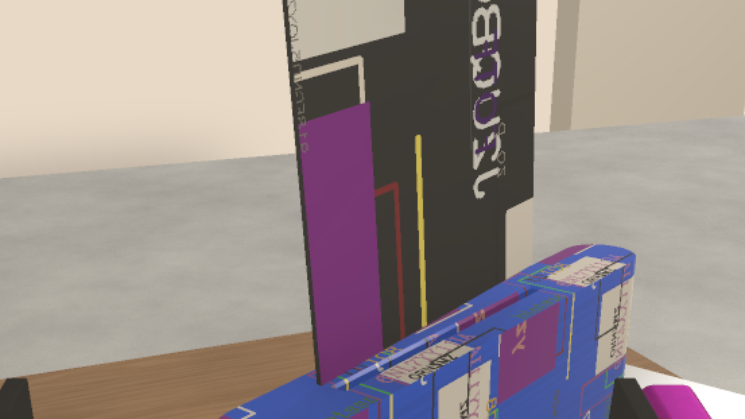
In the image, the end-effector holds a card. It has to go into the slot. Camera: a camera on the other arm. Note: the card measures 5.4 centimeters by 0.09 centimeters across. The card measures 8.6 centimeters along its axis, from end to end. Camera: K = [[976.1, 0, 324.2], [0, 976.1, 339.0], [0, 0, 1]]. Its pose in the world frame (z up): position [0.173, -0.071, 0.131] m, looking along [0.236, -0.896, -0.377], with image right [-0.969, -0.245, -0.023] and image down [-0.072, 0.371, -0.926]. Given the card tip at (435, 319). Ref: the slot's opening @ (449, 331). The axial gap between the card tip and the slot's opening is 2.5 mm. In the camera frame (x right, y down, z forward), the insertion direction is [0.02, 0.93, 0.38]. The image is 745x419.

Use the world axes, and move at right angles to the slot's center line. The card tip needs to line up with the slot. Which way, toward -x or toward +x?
-x
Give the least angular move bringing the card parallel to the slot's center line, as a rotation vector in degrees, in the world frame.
[5, -2, 0]
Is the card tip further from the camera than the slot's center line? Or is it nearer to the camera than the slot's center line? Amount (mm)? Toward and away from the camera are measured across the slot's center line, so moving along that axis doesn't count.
nearer, 1.1 mm
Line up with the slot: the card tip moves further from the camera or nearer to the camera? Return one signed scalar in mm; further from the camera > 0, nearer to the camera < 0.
1.1
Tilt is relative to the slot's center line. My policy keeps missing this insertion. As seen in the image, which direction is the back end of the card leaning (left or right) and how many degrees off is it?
Left, 2.5 degrees
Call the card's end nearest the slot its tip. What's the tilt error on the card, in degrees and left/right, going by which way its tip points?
2.5° right
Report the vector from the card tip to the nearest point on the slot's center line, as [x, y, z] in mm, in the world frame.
[-2.1, -1.4, 0.0]
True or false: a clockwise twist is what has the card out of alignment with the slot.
True
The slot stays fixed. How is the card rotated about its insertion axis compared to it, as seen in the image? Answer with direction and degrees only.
clockwise 2.7 degrees
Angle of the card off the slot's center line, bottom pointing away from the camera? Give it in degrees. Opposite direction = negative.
4.4
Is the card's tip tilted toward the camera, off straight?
No.
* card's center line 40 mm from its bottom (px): (428, 63)
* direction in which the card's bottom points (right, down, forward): [0.08, 0.89, 0.44]
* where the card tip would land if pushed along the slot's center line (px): (435, 333)
